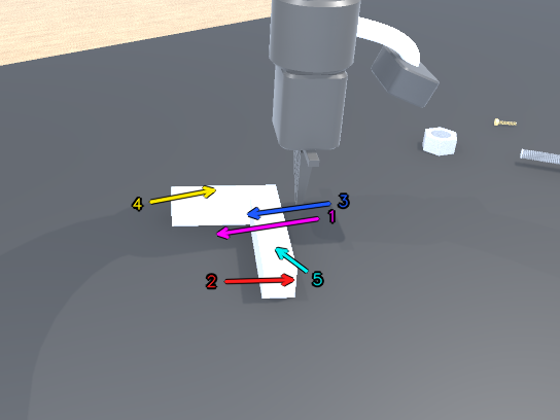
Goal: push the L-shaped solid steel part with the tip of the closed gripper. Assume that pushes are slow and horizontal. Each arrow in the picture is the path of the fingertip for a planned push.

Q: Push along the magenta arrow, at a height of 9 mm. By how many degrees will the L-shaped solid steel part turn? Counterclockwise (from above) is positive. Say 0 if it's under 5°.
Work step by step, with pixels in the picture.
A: The push goes from (317, 218) to (218, 234).
In the picture, it goes mostly left.
The center of mass is at (247, 225).
The push's line passes through the center of mass.
Pushing left, through the center of mass, slides it with almost no turn.
Answer: 0
